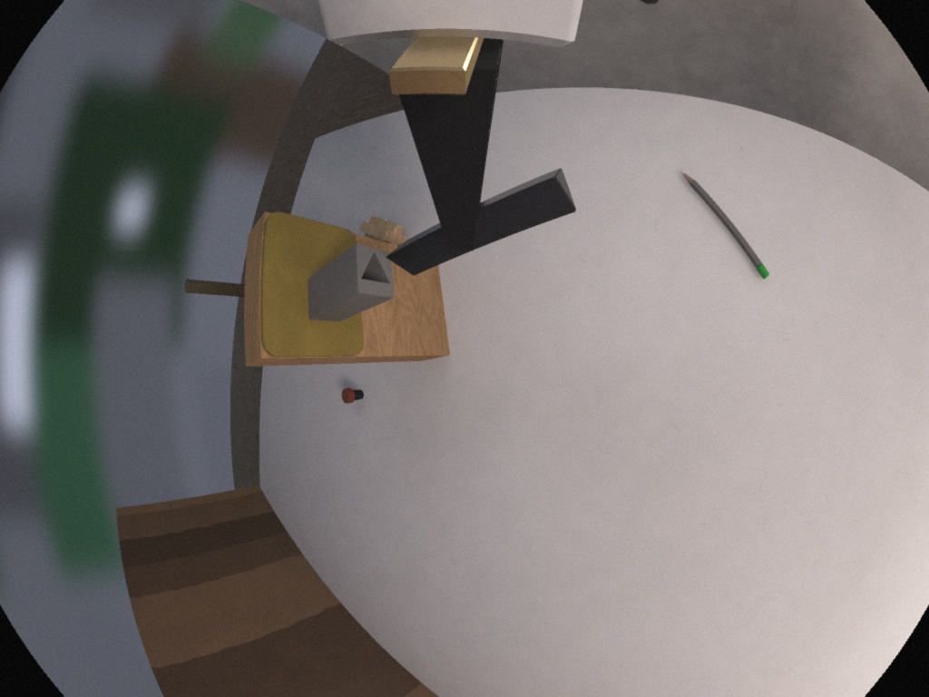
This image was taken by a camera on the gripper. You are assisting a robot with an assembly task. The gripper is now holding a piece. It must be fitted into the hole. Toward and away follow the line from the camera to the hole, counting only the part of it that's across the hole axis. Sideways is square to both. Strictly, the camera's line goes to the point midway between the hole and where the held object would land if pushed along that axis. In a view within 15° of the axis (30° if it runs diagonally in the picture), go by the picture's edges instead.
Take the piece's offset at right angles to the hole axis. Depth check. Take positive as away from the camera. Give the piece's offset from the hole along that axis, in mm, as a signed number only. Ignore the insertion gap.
+2.0

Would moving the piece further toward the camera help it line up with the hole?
Yes

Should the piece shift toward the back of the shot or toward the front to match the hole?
Toward the front

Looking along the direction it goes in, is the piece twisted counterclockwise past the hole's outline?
No.

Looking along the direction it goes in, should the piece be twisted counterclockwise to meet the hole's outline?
Yes.

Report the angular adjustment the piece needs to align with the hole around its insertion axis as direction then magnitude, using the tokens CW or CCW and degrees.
CCW 20
